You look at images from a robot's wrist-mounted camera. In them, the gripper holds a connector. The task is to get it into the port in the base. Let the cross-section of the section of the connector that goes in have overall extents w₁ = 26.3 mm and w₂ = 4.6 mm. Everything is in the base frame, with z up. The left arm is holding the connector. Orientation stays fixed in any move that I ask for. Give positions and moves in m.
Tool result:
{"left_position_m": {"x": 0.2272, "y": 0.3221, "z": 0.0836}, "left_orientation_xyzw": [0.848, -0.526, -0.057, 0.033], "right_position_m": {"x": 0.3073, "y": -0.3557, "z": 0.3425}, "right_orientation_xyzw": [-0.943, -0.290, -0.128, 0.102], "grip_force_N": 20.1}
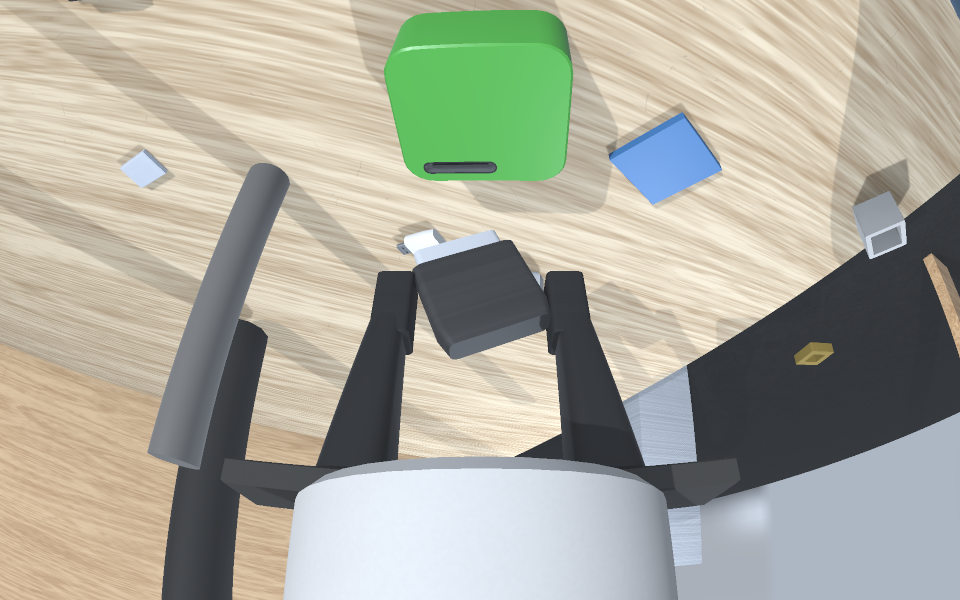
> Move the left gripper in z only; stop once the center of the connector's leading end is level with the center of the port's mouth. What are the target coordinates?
{"x": 0.2272, "y": 0.3221, "z": 0.0399}
